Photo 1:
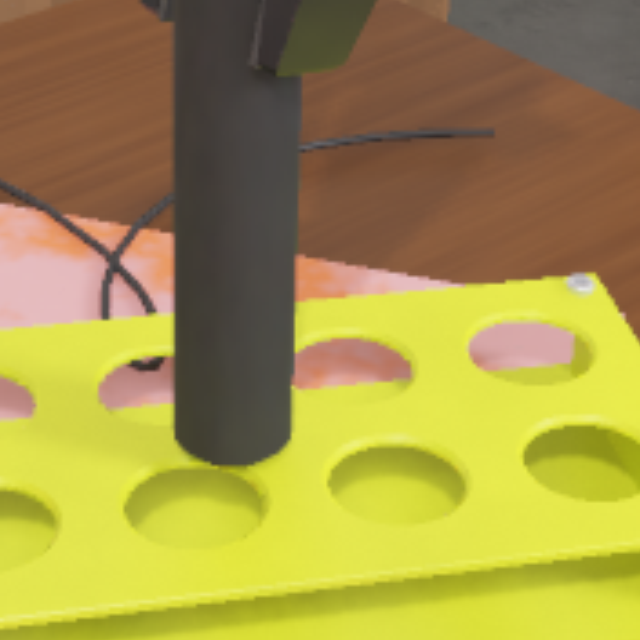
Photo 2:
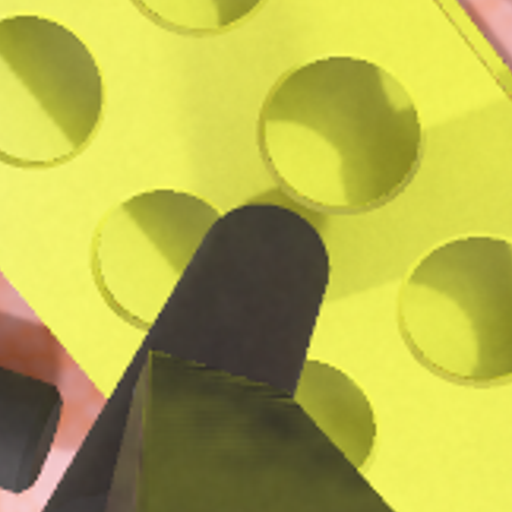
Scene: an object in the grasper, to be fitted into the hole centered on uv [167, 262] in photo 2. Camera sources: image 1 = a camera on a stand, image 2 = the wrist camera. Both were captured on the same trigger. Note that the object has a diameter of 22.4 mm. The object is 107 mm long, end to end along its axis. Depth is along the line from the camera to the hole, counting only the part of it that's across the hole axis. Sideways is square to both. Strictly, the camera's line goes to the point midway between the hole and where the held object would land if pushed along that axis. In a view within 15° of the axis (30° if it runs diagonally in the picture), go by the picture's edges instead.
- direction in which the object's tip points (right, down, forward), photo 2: [0.20, -0.28, 0.94]
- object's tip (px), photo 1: (232,438)
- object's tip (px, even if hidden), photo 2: (265,263)
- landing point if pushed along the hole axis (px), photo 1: (232,448)
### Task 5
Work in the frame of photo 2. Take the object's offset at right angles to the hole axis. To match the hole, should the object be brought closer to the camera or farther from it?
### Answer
Farther
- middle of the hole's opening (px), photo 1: (194,500)
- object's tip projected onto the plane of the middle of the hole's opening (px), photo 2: (266,258)
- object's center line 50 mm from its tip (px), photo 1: (235,209)
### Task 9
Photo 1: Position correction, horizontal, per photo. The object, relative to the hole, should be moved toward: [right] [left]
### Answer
Left
